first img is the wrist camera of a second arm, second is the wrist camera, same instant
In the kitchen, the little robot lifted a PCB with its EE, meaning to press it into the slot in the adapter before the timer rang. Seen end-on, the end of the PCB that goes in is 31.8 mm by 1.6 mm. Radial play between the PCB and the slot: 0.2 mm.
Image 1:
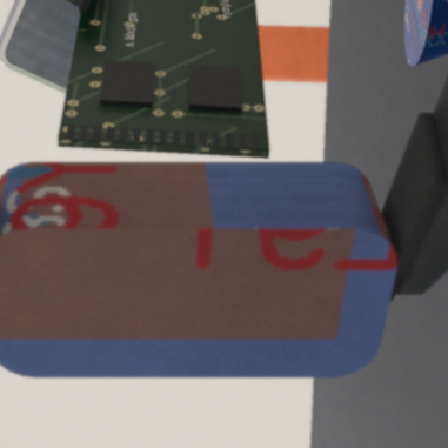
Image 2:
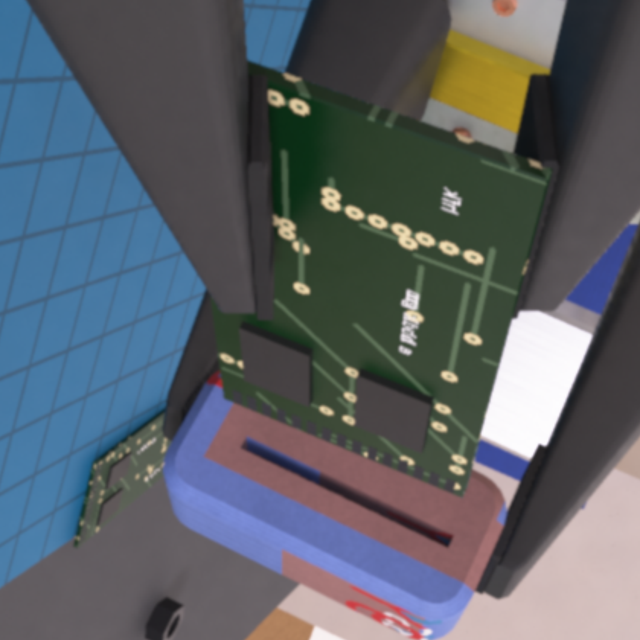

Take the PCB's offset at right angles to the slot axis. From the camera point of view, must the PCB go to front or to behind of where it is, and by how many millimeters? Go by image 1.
To front, 2.0 mm
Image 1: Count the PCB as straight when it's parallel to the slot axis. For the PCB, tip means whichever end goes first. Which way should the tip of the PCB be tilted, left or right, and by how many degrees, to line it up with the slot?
Right, 3 degrees
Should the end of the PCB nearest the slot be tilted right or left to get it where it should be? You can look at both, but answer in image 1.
right
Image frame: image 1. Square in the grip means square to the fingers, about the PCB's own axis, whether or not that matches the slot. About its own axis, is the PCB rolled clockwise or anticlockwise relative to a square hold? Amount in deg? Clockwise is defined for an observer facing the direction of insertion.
clockwise, 25 degrees
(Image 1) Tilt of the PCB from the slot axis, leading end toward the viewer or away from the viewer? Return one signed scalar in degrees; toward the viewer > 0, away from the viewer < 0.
-3
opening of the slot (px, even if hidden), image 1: (164, 231)
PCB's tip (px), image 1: (163, 149)
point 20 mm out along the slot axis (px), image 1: (160, 152)
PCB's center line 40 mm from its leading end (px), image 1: (168, 23)
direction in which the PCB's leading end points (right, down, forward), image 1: [-0.05, 0.66, -0.74]
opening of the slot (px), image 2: (345, 491)
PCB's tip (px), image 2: (343, 442)
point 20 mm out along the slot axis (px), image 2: (352, 442)
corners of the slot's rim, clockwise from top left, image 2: (246, 436), (454, 535), (448, 548), (240, 448)
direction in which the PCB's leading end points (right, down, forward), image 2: [0.01, 0.50, 0.87]
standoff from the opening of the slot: 24.1 mm
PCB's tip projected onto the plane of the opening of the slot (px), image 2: (335, 501)
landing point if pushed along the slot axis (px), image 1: (169, 243)
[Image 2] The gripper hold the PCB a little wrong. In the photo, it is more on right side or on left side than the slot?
Left side
